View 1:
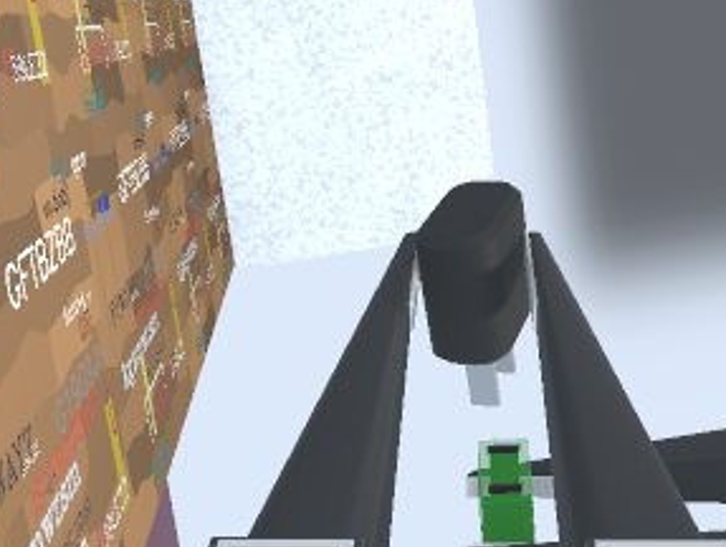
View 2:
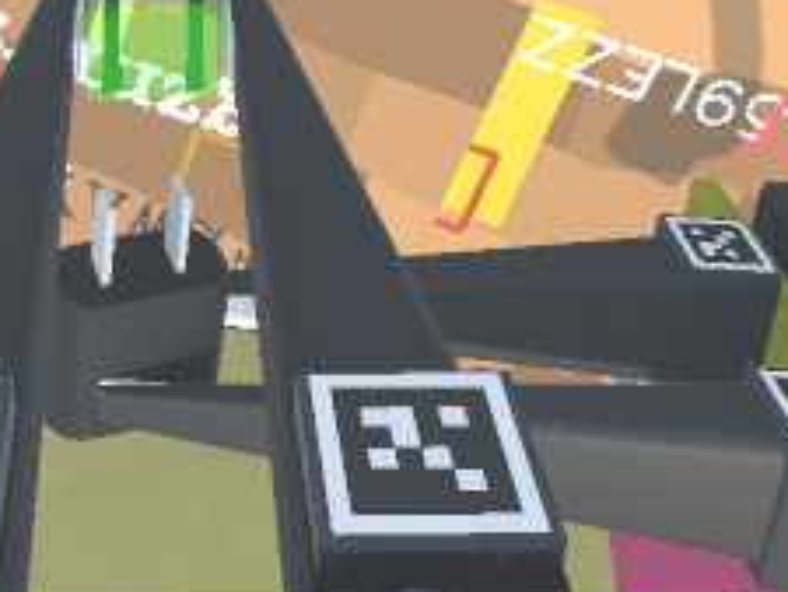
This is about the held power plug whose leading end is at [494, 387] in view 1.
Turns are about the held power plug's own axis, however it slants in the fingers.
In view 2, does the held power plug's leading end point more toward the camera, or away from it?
Toward
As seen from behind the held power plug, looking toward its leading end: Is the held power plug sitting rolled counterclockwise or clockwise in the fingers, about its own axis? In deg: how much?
Clockwise, 18°
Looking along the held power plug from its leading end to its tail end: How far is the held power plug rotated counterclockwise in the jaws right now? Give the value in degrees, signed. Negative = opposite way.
18
